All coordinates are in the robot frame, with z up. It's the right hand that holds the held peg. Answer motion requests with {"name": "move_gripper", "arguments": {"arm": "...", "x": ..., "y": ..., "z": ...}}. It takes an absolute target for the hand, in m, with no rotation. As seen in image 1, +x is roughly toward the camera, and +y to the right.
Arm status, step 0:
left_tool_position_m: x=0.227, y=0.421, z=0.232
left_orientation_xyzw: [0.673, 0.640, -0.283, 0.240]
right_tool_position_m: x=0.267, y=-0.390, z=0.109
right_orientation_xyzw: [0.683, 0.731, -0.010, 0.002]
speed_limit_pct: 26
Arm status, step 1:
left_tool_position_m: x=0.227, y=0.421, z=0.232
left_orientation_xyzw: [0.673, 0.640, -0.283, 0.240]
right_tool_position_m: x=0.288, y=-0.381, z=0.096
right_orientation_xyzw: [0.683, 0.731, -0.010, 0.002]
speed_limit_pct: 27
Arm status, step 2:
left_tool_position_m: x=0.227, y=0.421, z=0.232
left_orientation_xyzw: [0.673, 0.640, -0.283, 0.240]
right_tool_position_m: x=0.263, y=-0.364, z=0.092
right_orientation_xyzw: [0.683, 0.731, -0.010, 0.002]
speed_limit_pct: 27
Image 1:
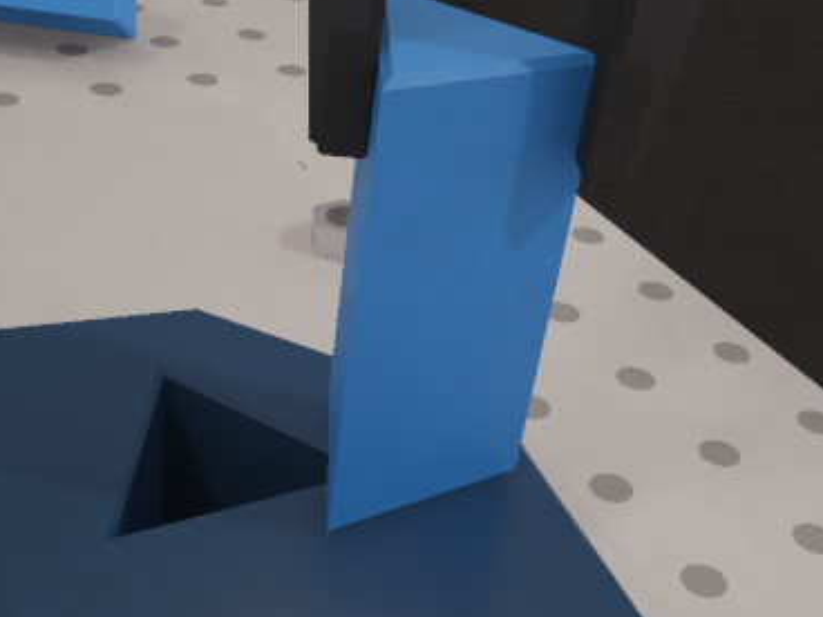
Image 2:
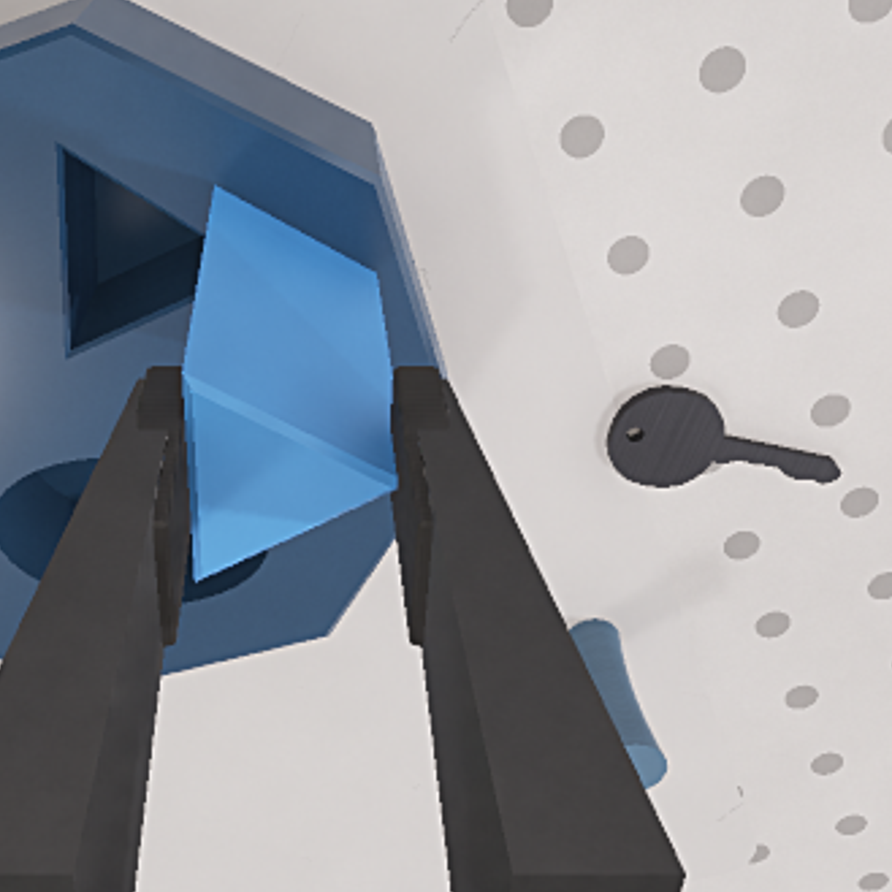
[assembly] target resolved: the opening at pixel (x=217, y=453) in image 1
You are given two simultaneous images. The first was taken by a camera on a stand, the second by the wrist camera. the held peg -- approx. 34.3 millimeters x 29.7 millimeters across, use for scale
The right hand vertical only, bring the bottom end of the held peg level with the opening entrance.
{"name": "move_gripper", "arguments": {"arm": "right", "x": 0.263, "y": -0.364, "z": 0.092}}
